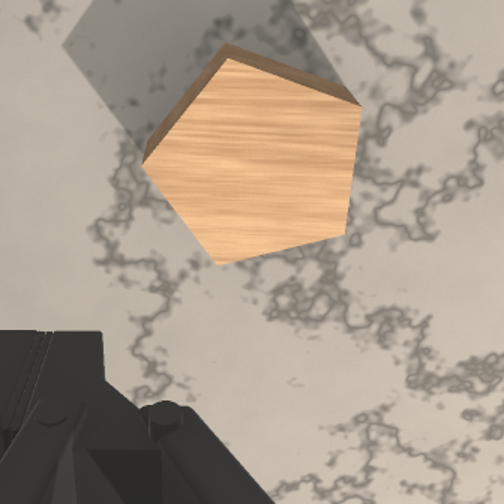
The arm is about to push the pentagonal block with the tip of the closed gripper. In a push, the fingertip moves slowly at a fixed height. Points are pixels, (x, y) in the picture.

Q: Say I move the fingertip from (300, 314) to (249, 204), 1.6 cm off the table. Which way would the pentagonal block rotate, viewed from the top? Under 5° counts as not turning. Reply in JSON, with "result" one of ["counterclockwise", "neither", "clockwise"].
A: {"result": "clockwise"}
